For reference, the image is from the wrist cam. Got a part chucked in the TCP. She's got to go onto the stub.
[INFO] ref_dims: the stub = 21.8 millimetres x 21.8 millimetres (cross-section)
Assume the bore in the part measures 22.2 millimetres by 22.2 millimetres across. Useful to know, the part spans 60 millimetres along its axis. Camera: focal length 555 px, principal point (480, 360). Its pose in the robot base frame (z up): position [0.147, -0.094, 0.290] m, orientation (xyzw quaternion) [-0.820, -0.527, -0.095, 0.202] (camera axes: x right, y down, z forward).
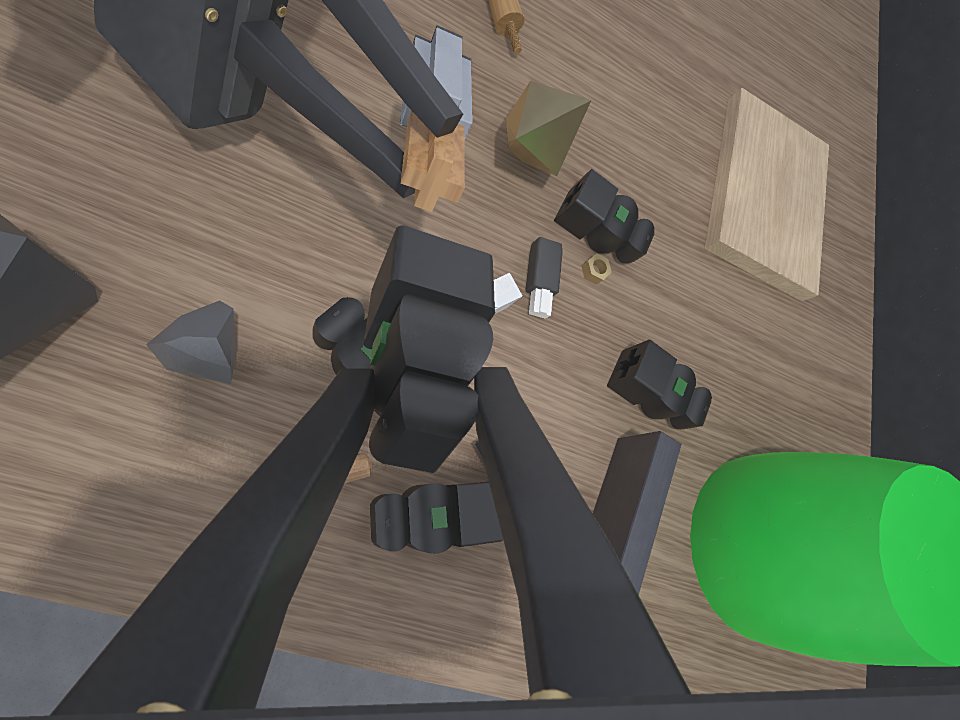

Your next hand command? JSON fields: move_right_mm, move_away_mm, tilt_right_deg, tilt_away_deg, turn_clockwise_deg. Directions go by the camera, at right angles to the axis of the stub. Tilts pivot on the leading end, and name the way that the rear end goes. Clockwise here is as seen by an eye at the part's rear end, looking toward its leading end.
{"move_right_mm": -0.7, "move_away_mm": 2.2, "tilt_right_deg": 0, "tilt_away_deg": 0, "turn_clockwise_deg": -1}

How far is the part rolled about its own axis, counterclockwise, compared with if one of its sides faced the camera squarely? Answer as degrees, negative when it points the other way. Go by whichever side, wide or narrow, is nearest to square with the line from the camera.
-18

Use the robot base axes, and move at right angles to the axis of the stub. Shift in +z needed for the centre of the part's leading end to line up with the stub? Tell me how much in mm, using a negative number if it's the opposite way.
-2

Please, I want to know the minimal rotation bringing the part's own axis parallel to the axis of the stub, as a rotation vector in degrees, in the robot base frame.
[0, 0, 0]

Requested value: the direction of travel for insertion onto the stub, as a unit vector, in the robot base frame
[-0.75, 0.53, -0.38]

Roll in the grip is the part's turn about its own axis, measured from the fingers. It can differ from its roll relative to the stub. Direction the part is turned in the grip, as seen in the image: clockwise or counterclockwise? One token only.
clockwise

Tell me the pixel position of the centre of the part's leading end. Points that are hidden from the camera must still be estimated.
(430, 274)

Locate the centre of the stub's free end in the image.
(432, 185)

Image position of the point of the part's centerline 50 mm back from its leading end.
(422, 414)

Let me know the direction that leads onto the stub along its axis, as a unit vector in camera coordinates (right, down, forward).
[-0.02, -0.79, 0.62]

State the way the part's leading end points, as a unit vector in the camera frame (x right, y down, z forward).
[-0.02, -0.78, 0.62]

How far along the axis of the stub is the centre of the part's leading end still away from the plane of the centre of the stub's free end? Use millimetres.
48 mm

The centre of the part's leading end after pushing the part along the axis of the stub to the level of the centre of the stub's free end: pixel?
(434, 180)

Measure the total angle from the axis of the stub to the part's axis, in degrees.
1°
